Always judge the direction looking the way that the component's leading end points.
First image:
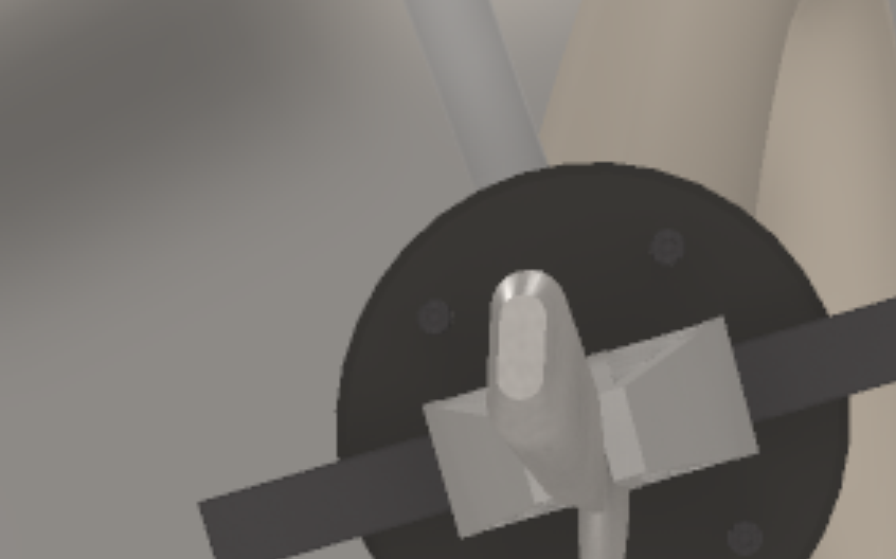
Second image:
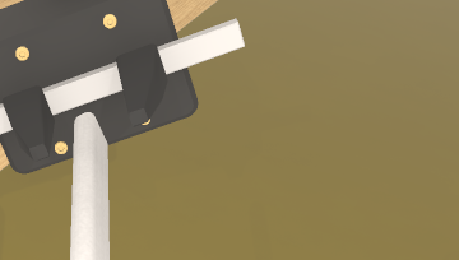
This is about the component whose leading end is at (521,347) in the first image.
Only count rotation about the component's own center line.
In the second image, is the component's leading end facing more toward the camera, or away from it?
away
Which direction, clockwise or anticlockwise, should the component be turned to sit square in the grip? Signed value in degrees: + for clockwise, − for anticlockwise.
18
